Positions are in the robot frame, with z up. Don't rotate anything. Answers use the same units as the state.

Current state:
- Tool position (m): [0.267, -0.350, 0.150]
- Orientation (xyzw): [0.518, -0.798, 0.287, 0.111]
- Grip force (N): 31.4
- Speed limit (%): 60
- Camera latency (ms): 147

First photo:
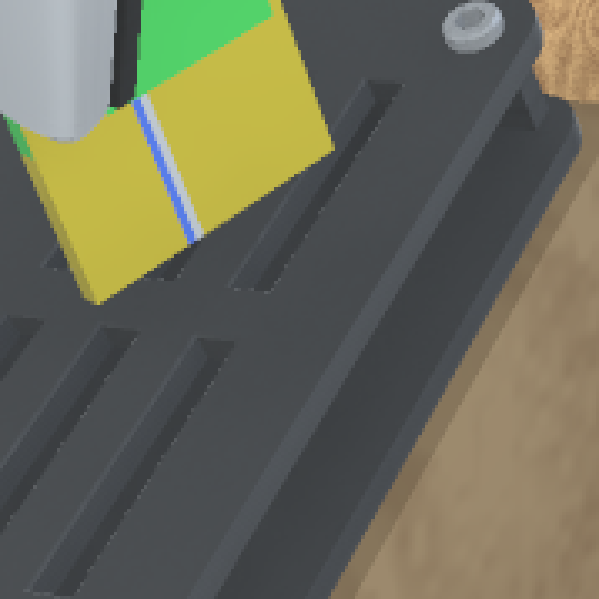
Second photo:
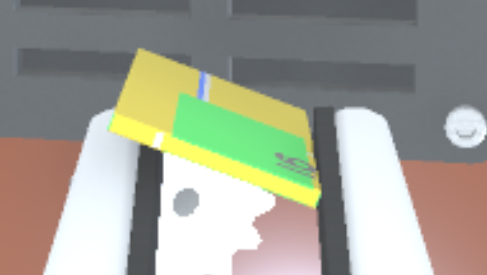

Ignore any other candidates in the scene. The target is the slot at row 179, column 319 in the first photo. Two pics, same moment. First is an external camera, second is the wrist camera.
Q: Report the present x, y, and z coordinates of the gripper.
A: [0.267, -0.350, 0.150]
